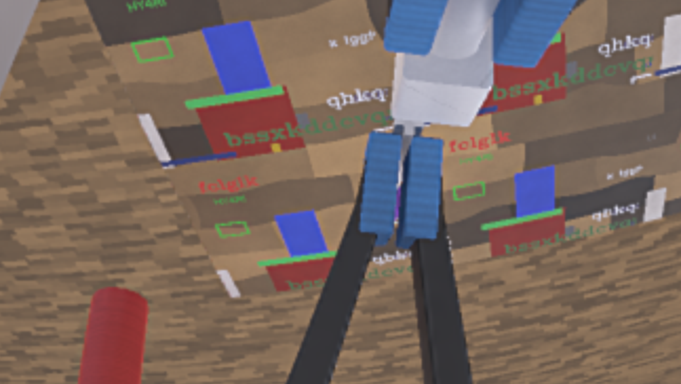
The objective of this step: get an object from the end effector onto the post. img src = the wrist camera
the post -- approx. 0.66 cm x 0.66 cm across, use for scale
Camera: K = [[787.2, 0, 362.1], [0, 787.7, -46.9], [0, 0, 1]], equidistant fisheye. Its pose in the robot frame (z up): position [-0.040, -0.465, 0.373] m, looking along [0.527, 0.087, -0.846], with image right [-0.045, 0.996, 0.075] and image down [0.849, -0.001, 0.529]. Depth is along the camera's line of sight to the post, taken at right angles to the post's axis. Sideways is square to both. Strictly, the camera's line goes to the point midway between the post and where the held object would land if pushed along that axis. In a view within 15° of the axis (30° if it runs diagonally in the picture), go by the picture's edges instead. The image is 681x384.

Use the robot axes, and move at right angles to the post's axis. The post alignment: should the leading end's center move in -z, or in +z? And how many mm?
1 mm -z
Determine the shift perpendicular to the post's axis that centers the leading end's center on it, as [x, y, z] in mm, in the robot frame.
[-0.6, -1.5, -1.3]
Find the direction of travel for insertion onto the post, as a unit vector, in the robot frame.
[0.90, 0.00, -0.43]
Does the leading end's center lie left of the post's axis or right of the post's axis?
Right
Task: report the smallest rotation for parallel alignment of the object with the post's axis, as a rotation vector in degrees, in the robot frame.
[0, 0, 0]
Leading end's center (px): [433, 86]
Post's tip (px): [410, 121]
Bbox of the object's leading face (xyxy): [390, 45, 473, 127]
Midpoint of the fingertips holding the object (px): [462, 12]
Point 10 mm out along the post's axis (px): [415, 105]
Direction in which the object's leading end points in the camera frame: [-0.08, 0.54, 0.84]
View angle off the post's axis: 21.8°
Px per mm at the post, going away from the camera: 4.1
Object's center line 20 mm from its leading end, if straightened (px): [450, 42]
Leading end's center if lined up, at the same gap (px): [425, 79]
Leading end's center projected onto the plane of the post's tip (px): [417, 126]
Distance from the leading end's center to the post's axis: 2 mm
